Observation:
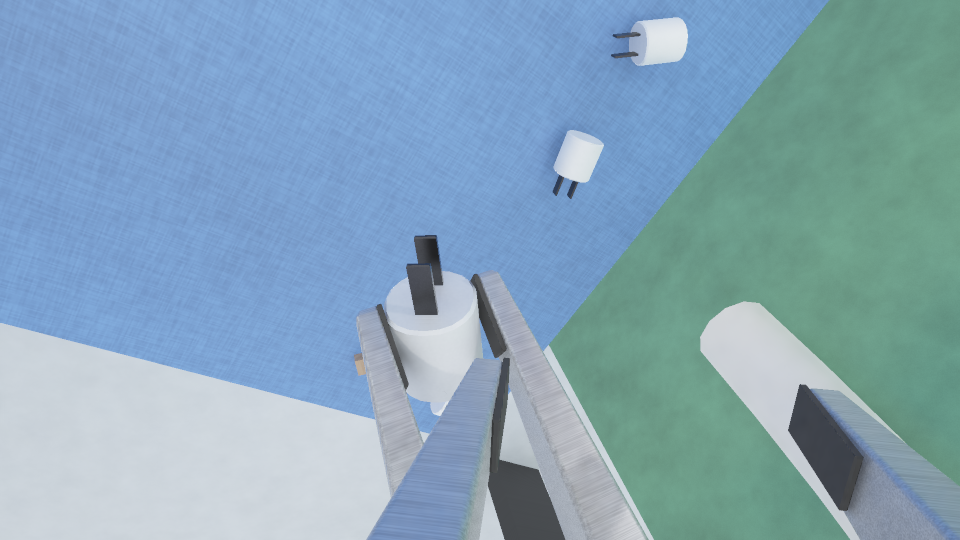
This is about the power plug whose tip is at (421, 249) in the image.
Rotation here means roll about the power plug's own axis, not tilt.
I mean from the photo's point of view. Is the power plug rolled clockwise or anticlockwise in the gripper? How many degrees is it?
27° clockwise
